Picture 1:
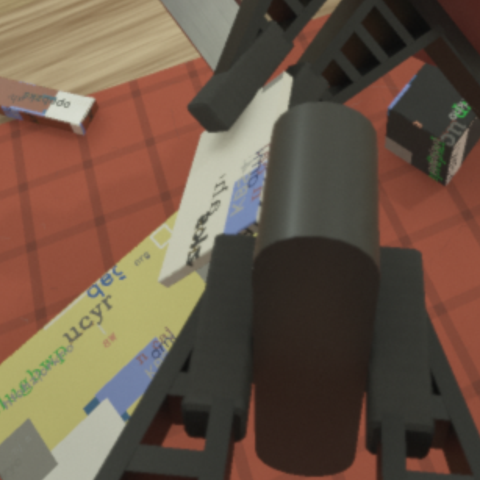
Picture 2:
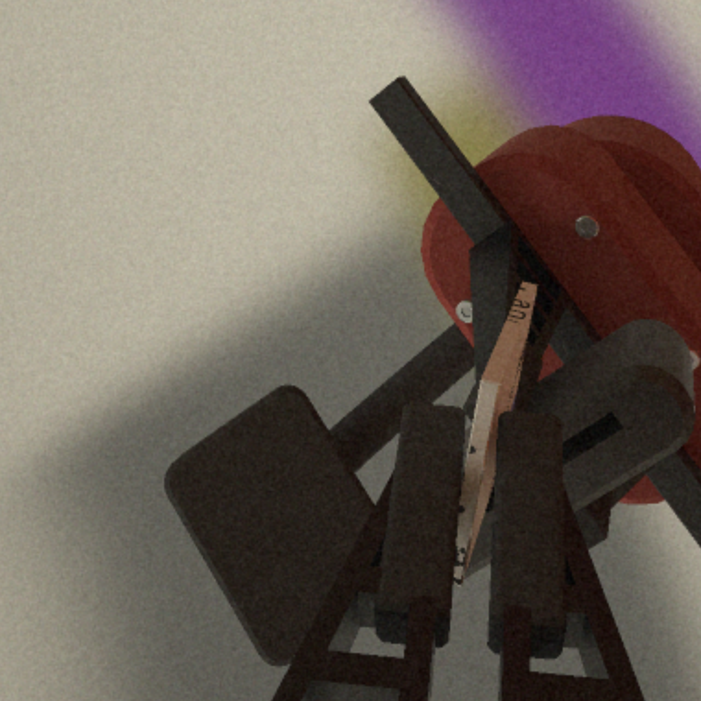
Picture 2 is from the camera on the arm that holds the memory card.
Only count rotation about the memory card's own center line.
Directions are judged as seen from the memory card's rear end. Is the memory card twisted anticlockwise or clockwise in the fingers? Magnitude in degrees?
6.8 degrees clockwise
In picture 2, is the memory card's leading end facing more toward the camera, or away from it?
away
